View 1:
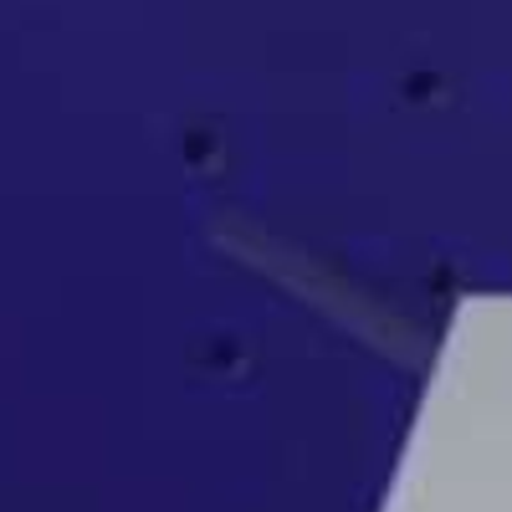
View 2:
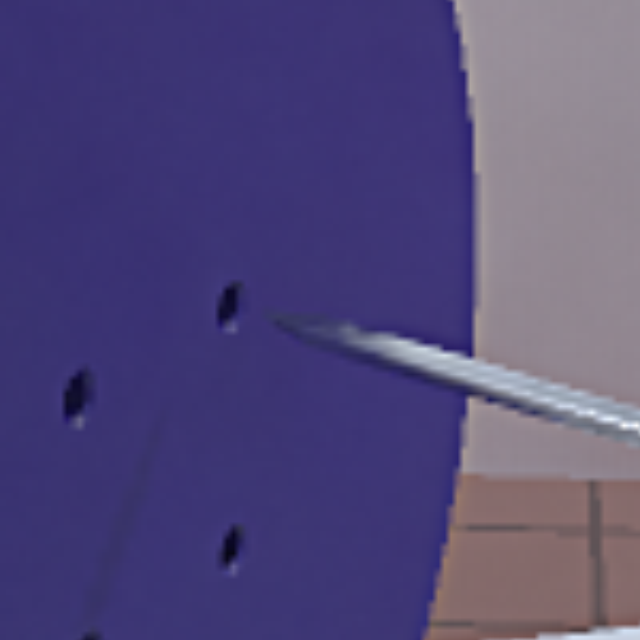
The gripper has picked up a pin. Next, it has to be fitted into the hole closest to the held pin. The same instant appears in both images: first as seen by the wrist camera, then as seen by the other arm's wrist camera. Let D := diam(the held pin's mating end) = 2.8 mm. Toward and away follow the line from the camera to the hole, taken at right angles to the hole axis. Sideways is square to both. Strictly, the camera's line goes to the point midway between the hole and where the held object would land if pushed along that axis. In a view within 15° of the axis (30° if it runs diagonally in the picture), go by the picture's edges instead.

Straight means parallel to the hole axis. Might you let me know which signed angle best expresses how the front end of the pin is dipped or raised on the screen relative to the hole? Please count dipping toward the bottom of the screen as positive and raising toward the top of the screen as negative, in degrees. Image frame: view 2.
-5°
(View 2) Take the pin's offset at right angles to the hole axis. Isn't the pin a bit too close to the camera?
Yes
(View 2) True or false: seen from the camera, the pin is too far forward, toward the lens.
True
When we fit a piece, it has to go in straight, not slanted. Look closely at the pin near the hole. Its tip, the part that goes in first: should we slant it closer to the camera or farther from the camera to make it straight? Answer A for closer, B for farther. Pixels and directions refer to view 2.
B
